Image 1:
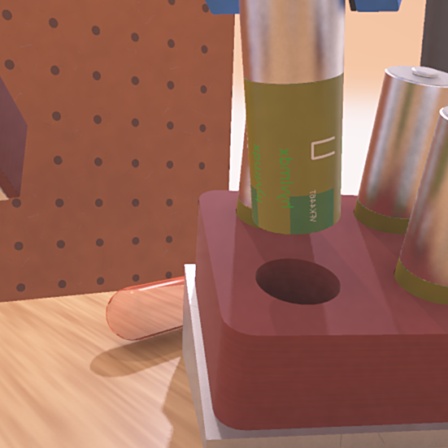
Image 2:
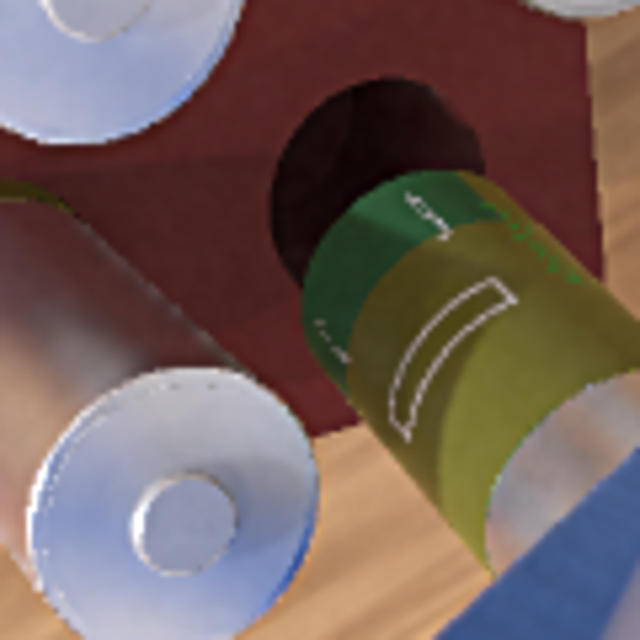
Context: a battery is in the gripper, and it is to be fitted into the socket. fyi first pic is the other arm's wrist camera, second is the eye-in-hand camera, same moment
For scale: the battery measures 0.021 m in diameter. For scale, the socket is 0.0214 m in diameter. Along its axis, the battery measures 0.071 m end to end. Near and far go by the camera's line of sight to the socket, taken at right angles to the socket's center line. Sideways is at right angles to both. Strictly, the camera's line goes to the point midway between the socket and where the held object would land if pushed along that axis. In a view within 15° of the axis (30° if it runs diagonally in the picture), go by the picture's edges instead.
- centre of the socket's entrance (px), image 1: x=298, y=280
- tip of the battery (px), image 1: x=296, y=216
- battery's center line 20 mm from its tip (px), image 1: x=294, y=133
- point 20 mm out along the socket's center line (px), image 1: x=311, y=206
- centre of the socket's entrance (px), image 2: x=379, y=196
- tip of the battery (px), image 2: x=416, y=283
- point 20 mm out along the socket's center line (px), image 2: x=491, y=267
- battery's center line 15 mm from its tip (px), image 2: x=500, y=375
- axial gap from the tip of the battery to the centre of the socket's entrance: 15 mm
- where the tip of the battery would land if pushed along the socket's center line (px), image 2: x=336, y=228
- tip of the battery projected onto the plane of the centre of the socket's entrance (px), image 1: x=287, y=270
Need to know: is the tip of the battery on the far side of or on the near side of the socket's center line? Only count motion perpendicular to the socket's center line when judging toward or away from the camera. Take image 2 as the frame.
near side
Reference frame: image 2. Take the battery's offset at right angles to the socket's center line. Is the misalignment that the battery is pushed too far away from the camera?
No
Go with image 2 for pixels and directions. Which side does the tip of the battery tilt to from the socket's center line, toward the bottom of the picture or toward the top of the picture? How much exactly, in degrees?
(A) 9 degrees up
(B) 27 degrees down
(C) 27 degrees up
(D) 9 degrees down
A
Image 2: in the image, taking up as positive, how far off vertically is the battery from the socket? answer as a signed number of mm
-4 mm
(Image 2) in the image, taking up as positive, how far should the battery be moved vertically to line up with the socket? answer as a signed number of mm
+4 mm
